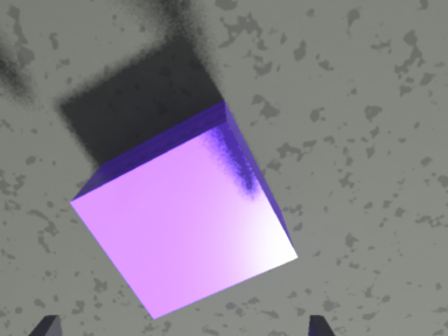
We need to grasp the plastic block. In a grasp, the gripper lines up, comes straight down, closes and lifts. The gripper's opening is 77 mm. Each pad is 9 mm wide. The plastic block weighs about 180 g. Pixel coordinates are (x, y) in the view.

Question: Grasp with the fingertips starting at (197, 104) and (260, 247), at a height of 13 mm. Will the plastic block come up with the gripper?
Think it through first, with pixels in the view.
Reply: Way in: clear.
The fingers overlap it by 33 mm from their tips.
Width at the pads: 63 mm
Once gripped, the pads press on it head-on.
Weight: about 180 g
Center of mass: (189, 206), 21 mm horizontally from the middle of where it's gripped
The pads can hold that.
Answer: Yes
